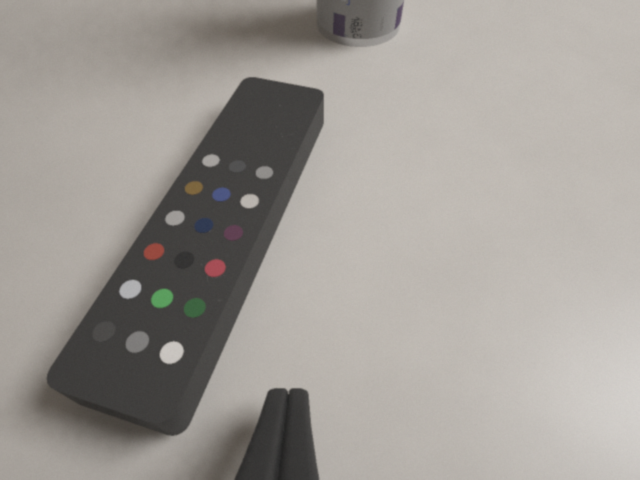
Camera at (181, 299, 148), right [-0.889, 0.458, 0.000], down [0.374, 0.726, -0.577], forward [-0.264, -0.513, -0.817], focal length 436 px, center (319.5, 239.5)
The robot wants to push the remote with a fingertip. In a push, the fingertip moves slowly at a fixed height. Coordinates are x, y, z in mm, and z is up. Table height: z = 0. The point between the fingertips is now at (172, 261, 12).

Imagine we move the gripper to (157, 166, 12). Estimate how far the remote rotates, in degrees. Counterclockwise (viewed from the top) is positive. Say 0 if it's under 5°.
0

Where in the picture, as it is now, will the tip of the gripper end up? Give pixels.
(225, 175)
